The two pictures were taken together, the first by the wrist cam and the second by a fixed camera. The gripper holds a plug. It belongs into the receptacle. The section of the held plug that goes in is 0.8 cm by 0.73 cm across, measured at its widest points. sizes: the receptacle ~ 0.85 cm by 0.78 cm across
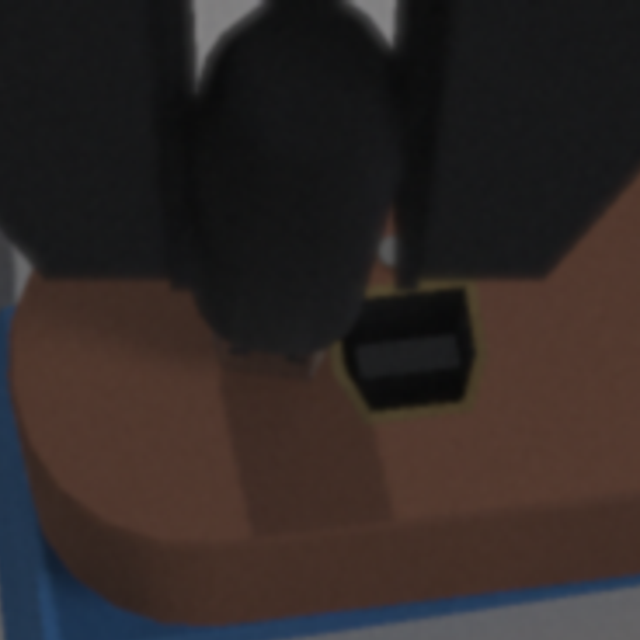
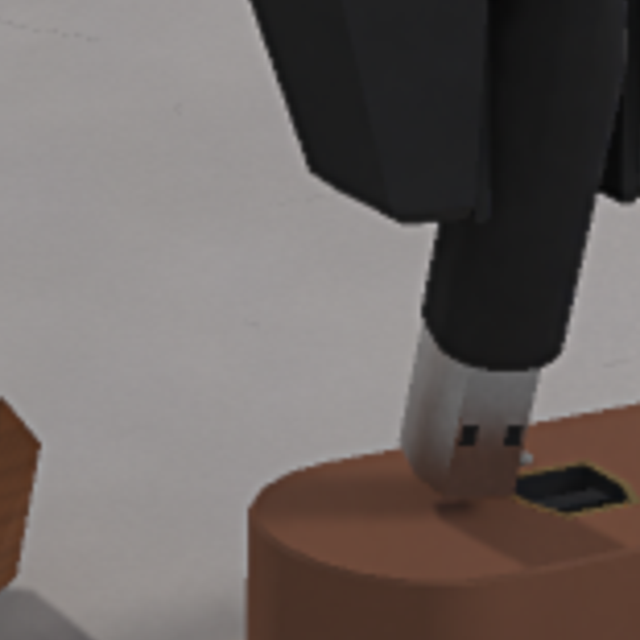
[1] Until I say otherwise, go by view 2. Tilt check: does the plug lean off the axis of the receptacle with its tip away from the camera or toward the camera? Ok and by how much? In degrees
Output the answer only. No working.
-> away, 11 degrees
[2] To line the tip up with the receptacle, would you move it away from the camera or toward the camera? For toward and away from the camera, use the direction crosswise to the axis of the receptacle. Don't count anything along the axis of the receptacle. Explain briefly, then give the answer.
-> View 2: tip at (462, 471), receptacle at (569, 490)
View 1: tip at (272, 318), receptacle at (408, 350)
Let g be the gap along the axis, d the offset away from view 2's camera, and s the offset to the right in view 2
s ≈ -8.2 mm
In view 2 it looks 0.8 mm out along the axis: 0.93 g + 0.37 d + 0.01 s = 0.8
In view 1 it looks 0.6 mm out along the axis: 0.45 g + 0.84 d - 0.3 s = 0.6
Solving: g = 2.3 mm, d = -3.5 mm
So: away
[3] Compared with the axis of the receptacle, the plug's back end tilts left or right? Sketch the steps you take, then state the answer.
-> Tip at (462, 471)
30 mm back along its center line: (536, 117)
If it were straight, that would be at (484, 79)
The difference has a component of 54.7 px right
At about 14.09 px/mm, that's 54.7 / 14.09 = 3.9 mm
Its back end leans asin(3.9 / 30) = 7° that way, so its tip points left
So: right
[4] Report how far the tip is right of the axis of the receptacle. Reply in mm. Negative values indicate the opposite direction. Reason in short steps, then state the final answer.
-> Tip at (462, 471), receptacle at (569, 490)
Gap along the axis ≈ 2.2 mm
Pushed straight in, it lands at (461, 499)
Its miss has a component of 107.8 px left
Scale that way ≈ 13.21 px/mm
Offset = 107.8 / 13.21 = 8.2 mm
So: -8.2
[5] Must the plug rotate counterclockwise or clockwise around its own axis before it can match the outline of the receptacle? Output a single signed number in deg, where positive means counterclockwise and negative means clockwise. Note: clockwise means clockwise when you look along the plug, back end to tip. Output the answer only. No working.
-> 15
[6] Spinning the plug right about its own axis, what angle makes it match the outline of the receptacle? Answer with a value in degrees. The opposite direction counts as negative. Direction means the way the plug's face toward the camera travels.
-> 15
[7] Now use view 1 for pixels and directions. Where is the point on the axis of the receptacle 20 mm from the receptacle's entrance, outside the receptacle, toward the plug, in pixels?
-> (435, 182)
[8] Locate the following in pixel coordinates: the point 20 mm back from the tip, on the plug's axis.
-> (286, 224)
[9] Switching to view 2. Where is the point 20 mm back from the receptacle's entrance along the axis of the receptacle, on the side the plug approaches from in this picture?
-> (587, 237)
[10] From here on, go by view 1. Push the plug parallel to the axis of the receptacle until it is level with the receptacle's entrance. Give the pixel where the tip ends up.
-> (271, 334)
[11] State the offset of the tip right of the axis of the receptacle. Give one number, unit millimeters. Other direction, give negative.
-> -8.8
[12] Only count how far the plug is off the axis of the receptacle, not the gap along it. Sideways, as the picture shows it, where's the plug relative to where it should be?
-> Too far left
